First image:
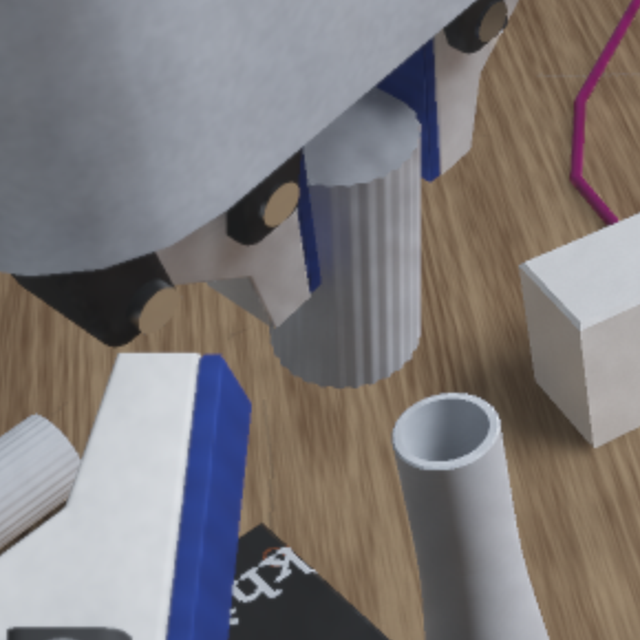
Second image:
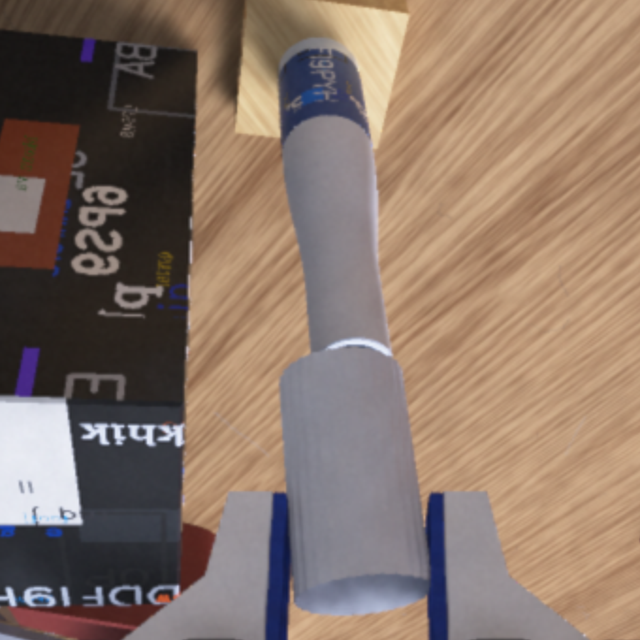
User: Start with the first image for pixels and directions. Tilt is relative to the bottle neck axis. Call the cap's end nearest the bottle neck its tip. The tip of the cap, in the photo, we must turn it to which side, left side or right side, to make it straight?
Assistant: right
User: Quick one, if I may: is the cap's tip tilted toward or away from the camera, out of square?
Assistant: Away
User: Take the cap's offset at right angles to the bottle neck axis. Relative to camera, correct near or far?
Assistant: Near
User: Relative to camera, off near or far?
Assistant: Far
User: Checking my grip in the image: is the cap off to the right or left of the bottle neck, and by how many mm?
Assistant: Left, 8.8 mm
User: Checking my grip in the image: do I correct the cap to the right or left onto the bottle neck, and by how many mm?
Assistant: Right, 8.8 mm
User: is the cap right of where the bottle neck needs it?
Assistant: no
